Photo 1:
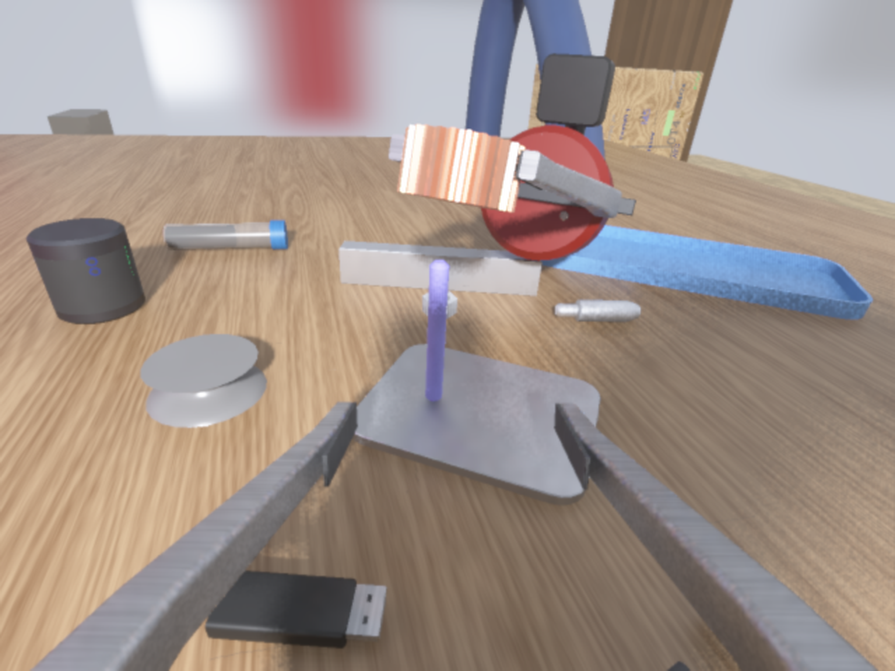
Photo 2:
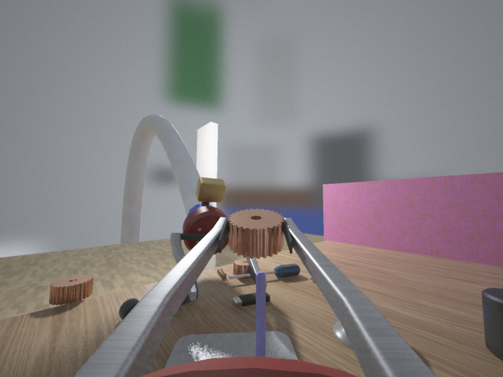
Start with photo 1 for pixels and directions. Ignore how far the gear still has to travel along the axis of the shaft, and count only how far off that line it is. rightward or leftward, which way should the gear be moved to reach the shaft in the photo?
leftward
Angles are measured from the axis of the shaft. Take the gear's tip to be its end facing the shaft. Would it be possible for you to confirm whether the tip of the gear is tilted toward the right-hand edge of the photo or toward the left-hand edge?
It is tilted toward the left-hand edge.
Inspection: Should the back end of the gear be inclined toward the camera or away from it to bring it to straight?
The back end should be inclined 16° toward the camera.
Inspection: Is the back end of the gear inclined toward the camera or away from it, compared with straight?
The back end is inclined 16° away from the camera.
